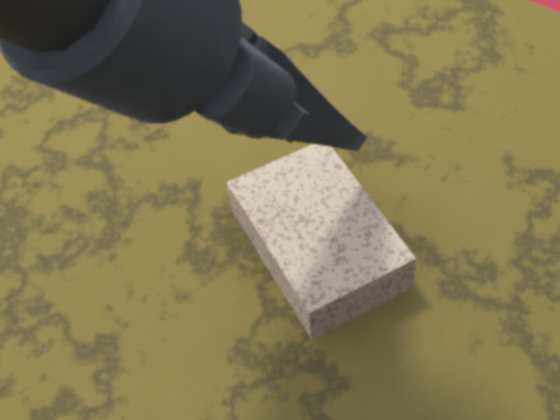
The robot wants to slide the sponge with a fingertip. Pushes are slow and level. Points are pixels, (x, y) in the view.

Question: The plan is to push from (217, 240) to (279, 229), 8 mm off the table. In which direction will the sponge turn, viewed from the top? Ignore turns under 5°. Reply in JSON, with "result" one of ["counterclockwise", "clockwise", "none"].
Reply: {"result": "clockwise"}
